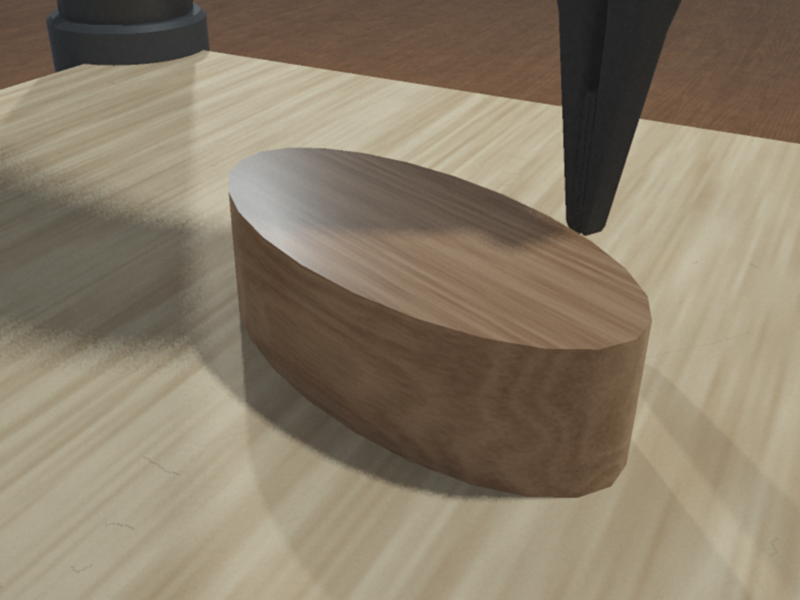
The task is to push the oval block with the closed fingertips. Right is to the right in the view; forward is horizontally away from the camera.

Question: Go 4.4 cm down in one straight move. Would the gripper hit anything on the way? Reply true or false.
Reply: true
